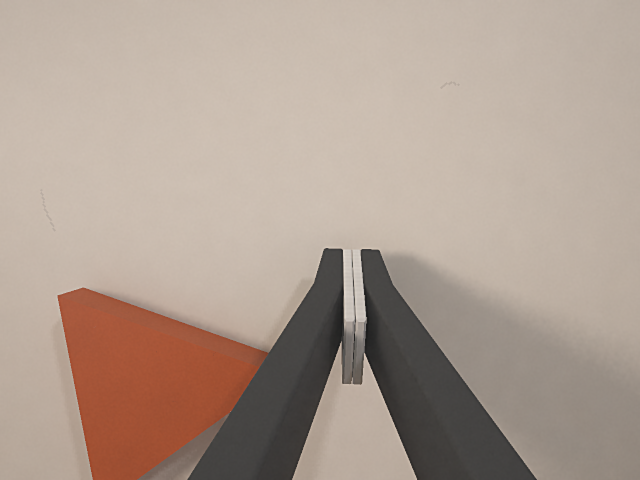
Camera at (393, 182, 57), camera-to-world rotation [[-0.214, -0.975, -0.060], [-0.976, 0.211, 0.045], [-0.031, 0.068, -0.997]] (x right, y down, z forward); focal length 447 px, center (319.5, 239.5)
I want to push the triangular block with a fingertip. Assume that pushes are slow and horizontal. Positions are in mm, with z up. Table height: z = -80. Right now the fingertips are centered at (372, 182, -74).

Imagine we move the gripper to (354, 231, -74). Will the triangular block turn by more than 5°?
Yes

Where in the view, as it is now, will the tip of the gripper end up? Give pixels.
(203, 369)

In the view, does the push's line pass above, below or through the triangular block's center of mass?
Below it

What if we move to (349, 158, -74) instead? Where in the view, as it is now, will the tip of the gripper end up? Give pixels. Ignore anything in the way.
(446, 337)
